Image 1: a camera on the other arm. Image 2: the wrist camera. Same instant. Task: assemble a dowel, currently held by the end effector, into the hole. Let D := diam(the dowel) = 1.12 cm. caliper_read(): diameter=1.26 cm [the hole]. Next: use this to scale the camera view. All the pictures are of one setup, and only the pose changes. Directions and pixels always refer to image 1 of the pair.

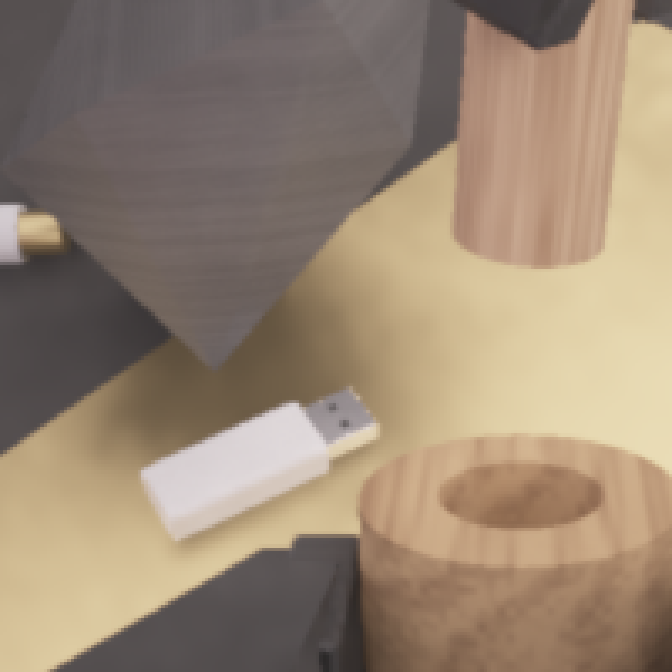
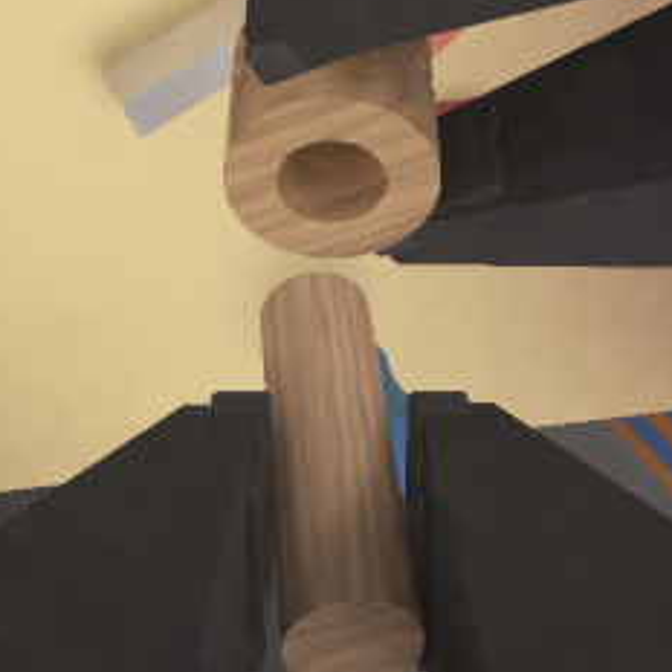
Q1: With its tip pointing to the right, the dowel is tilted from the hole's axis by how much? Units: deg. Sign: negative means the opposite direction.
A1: -5
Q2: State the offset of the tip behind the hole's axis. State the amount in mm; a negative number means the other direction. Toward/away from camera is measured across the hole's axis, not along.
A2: 2
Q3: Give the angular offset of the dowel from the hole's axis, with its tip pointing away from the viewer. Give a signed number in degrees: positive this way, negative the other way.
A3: 8

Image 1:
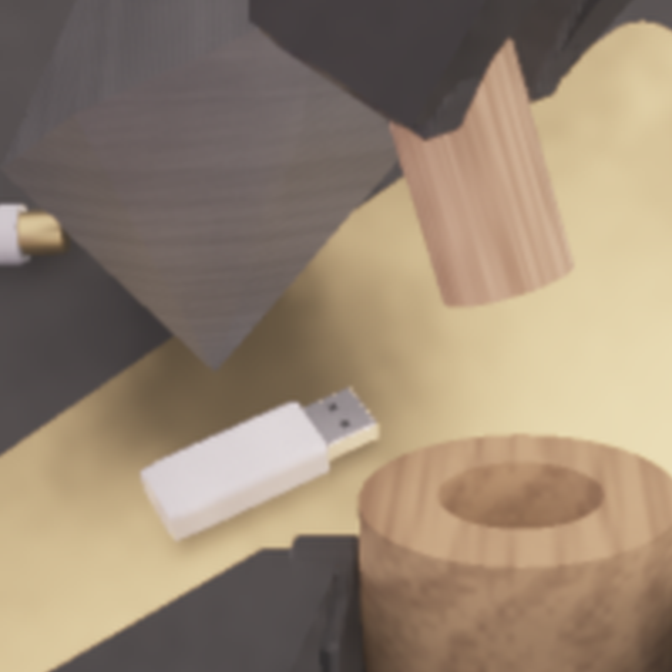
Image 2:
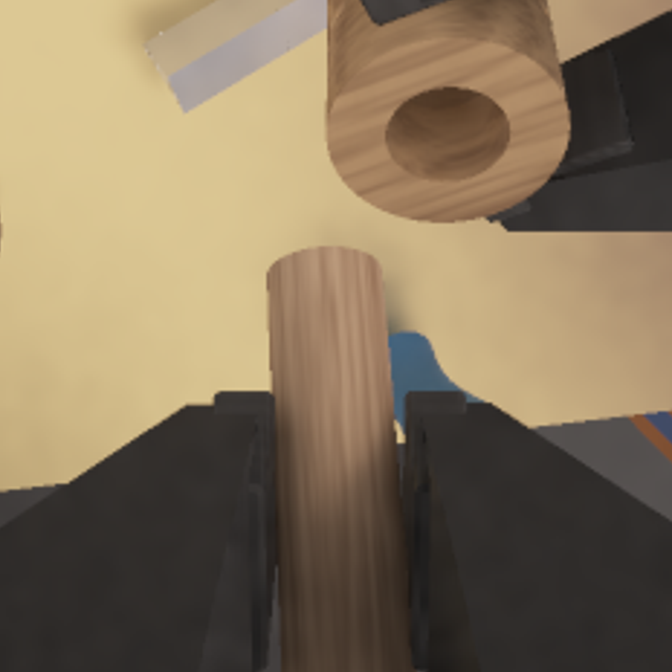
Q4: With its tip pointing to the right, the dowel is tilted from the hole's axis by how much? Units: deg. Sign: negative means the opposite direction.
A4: 16
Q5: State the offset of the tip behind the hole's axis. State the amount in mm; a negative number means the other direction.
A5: 14
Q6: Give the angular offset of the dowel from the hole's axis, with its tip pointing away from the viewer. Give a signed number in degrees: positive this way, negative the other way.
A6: -4

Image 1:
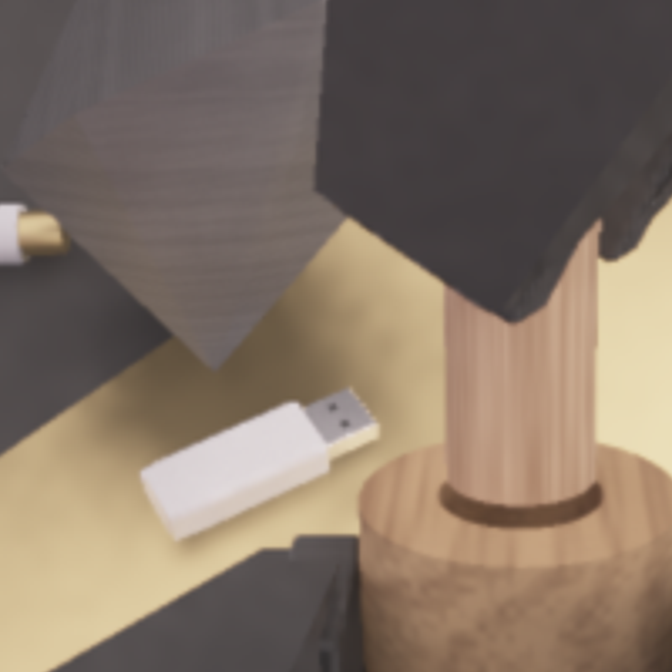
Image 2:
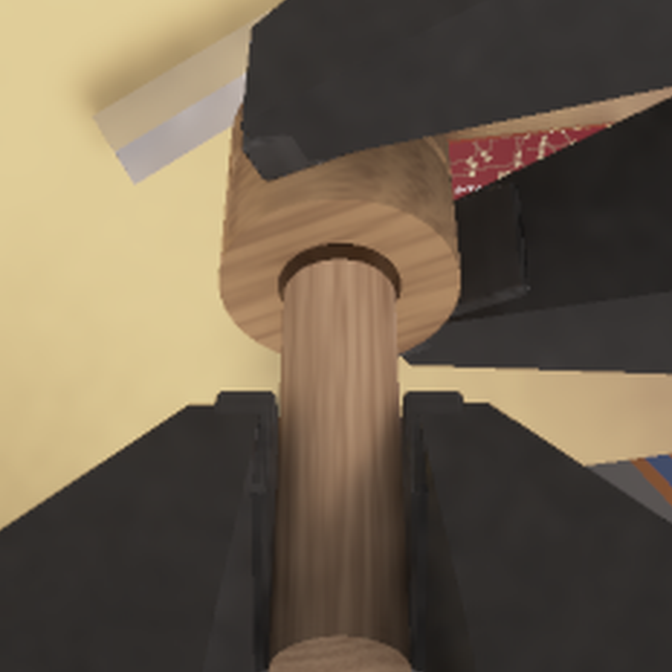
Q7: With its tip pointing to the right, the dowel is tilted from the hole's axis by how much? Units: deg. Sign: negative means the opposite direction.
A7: 0
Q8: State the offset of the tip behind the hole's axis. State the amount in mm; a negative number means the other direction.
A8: 0
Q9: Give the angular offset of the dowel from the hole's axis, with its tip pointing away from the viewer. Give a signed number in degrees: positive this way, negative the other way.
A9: 0
